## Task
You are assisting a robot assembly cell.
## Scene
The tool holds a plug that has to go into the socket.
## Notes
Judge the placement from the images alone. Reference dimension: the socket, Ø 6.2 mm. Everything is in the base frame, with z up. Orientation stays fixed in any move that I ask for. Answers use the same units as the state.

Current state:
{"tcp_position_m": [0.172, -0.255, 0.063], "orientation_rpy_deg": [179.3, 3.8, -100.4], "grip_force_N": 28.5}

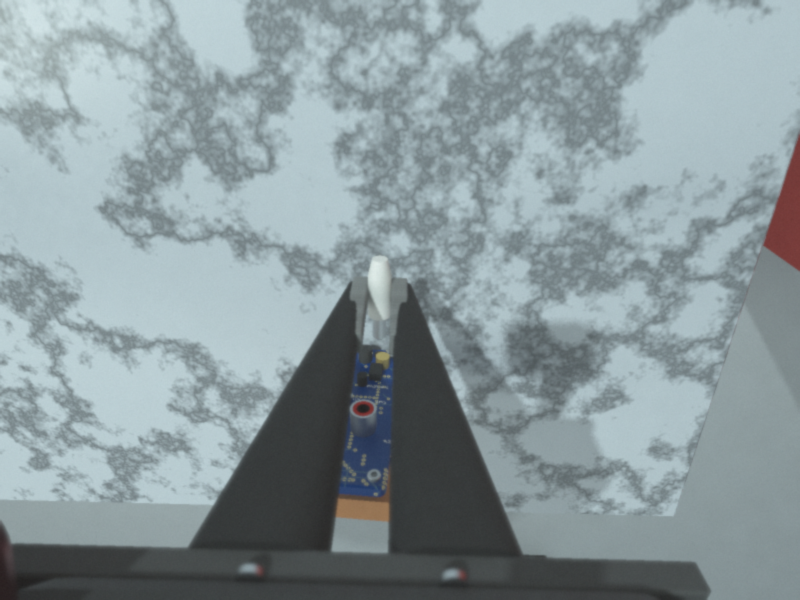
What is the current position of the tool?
[0.172, -0.255, 0.063]

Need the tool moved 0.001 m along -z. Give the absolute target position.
[0.172, -0.255, 0.062]
